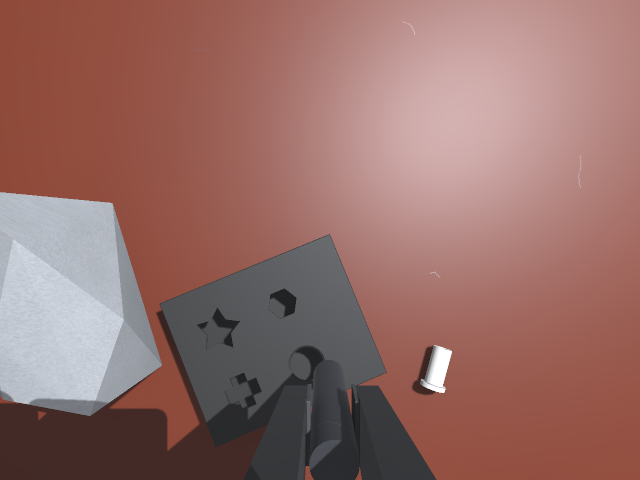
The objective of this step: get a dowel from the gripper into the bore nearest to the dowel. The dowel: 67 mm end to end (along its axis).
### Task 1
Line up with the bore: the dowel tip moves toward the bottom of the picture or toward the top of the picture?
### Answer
Down
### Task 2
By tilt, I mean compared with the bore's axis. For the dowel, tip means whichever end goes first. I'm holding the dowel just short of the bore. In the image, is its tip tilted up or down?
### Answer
Up
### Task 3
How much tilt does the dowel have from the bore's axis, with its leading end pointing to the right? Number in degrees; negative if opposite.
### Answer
3
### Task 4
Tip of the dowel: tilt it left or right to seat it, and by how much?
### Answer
Left by 3°
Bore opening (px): [306, 364]
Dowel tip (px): [328, 375]
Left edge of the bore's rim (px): [290, 364]
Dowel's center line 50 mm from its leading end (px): [332, 432]
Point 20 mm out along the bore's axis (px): [307, 375]
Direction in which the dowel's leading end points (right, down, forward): [0.00, 0.00, 1.00]
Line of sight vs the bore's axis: 13 degrees
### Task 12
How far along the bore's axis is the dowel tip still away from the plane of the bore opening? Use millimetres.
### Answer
Can't tell exactly from nearly end-on: roughly 25 to 47 mm. A side view would help.
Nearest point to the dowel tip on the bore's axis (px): [308, 381]
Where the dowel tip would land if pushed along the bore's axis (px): [324, 358]
